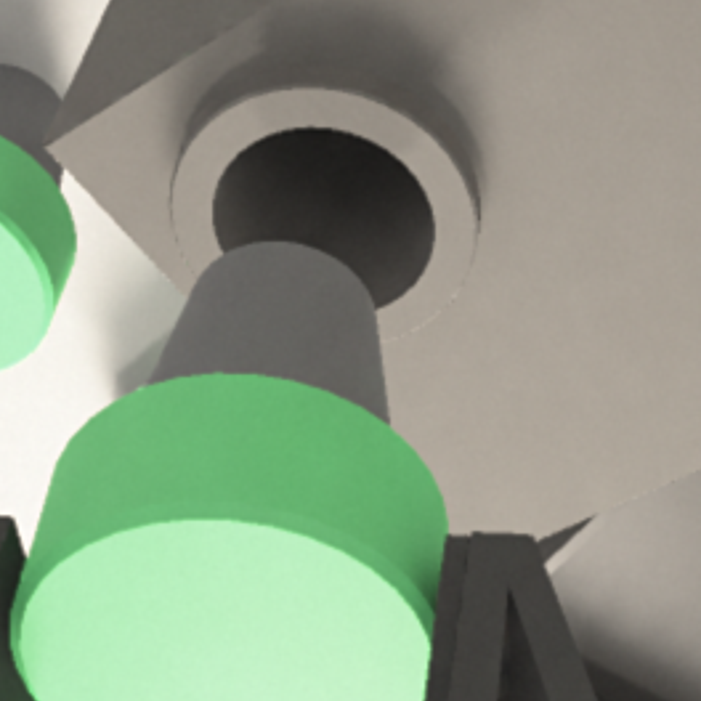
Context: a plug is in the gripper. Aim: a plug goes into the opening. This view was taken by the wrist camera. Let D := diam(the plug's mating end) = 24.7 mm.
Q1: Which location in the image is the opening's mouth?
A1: (324, 226)
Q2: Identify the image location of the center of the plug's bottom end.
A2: (283, 320)
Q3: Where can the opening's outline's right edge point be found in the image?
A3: (432, 252)
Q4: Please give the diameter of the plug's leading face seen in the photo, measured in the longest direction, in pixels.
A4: 189
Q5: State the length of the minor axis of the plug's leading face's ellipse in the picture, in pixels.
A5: 149
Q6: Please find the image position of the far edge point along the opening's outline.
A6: (305, 313)
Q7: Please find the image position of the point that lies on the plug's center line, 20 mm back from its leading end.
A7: (263, 450)
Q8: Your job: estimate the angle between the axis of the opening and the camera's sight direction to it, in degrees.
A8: 34
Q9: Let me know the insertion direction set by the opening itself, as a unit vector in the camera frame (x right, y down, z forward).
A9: [0.02, -0.70, 0.72]
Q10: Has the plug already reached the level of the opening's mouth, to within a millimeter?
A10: no
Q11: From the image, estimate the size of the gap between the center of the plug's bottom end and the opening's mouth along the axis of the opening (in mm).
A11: 23.3
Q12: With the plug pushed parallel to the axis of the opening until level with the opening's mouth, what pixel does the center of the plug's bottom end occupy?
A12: (311, 195)
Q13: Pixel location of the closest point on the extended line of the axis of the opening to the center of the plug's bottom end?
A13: (298, 352)
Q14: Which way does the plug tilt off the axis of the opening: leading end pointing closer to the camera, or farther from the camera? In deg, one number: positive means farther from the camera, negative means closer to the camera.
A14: 1
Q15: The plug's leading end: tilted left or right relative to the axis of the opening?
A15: left
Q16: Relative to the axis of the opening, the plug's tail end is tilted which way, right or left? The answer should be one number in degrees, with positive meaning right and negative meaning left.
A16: 2
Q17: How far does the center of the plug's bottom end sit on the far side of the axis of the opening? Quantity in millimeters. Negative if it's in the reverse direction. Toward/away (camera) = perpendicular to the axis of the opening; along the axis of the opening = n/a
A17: -3.6
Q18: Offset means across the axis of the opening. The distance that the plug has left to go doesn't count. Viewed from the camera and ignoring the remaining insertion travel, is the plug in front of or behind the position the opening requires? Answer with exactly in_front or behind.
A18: in_front
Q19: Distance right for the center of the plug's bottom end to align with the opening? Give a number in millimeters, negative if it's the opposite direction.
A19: 2.1
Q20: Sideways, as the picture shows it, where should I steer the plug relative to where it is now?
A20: Further right
